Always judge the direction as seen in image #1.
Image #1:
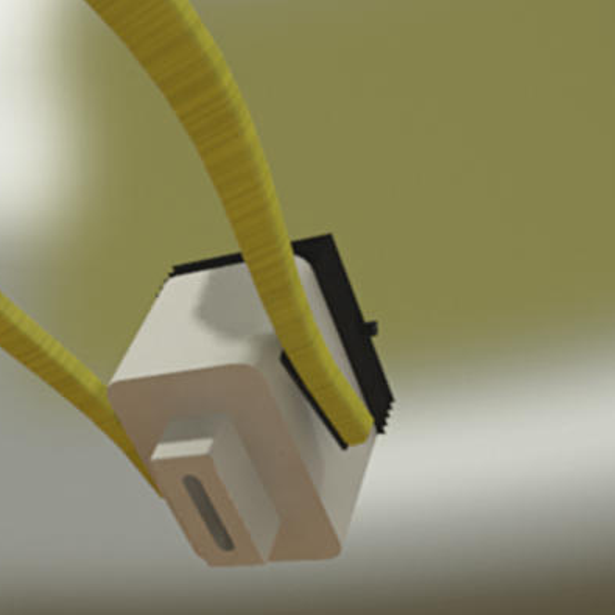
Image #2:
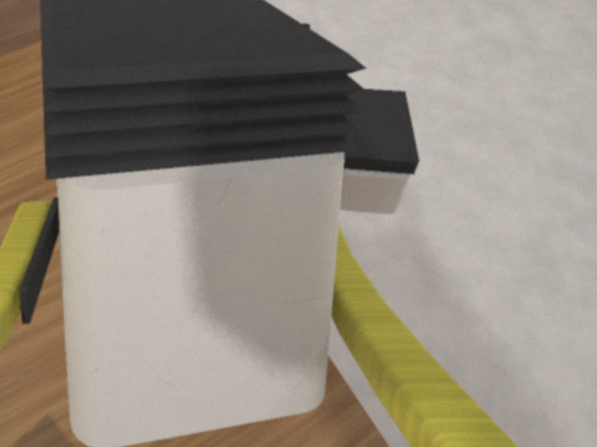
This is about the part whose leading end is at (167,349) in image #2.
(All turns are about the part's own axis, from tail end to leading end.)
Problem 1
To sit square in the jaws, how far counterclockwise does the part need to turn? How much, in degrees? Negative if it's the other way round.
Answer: +12
